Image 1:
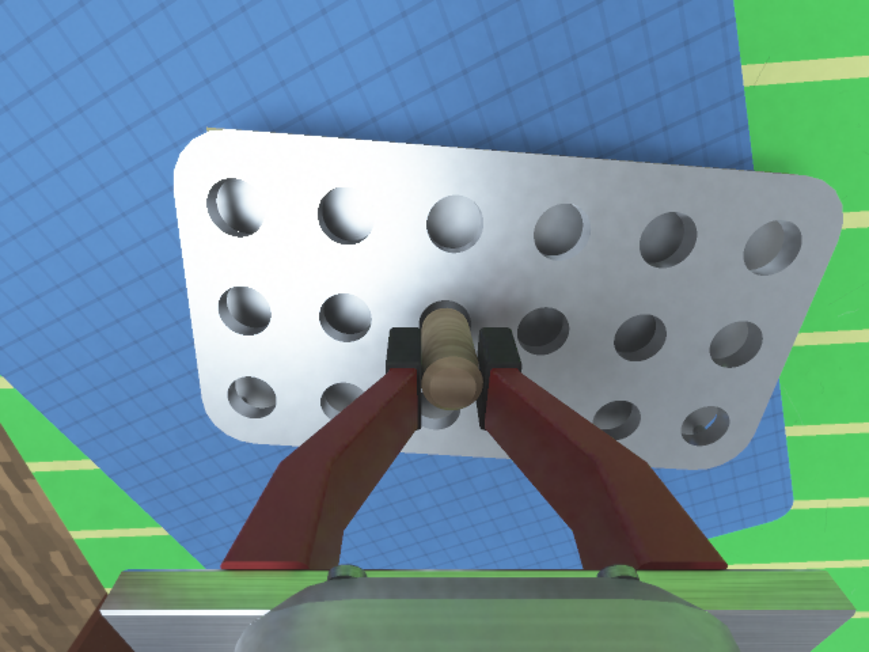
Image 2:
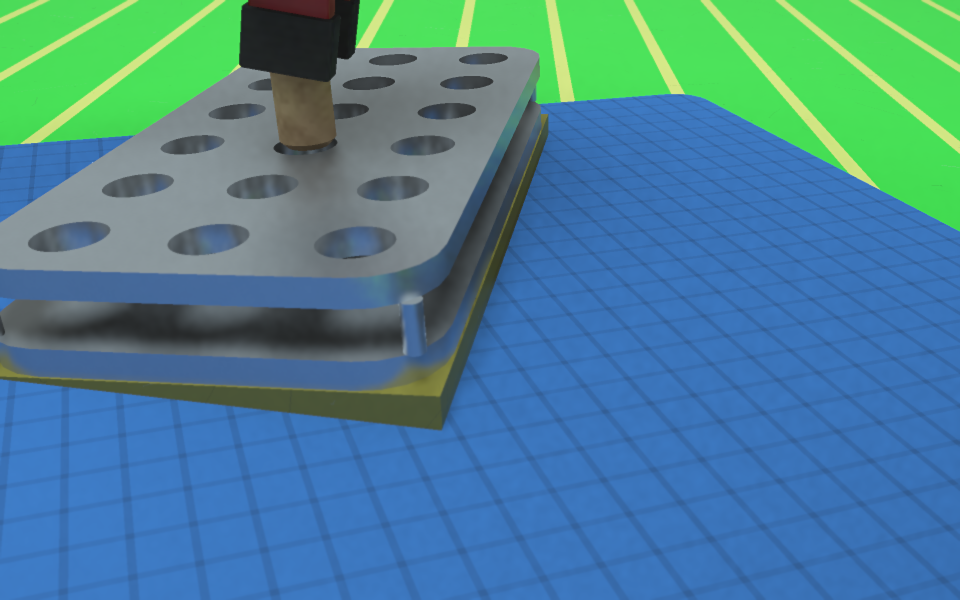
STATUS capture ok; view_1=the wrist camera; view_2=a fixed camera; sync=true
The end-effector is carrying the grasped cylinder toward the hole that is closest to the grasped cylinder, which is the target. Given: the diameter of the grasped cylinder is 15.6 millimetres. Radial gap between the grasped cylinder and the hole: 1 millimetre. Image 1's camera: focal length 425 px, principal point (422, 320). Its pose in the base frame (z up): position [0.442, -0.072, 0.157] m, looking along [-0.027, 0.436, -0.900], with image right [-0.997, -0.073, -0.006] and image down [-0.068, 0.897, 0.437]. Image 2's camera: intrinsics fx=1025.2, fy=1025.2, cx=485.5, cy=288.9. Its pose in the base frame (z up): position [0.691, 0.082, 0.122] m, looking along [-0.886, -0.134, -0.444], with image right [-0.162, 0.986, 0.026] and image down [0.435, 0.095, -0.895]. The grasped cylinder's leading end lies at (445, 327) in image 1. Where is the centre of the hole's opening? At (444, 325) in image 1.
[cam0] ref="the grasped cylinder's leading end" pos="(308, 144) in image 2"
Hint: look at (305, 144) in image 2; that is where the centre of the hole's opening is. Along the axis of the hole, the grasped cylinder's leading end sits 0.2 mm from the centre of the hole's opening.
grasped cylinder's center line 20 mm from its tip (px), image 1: (448, 354)
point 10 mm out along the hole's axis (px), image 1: (446, 337)
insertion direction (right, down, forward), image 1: [0.00, -0.37, 0.93]
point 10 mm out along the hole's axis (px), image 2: (300, 109)
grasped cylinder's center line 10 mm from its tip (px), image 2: (304, 108)
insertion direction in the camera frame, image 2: [0.05, 0.90, 0.43]
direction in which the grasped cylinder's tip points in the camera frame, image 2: [0.05, 0.90, 0.43]
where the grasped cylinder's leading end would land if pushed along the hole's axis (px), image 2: (308, 144)
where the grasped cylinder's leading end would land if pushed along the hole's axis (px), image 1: (445, 327)
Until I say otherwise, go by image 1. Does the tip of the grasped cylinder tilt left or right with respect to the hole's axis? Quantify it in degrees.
0°
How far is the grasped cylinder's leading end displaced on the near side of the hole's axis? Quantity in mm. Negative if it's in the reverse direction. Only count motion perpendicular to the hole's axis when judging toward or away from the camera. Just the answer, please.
-0.9
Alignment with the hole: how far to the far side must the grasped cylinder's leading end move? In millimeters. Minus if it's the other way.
-0.9
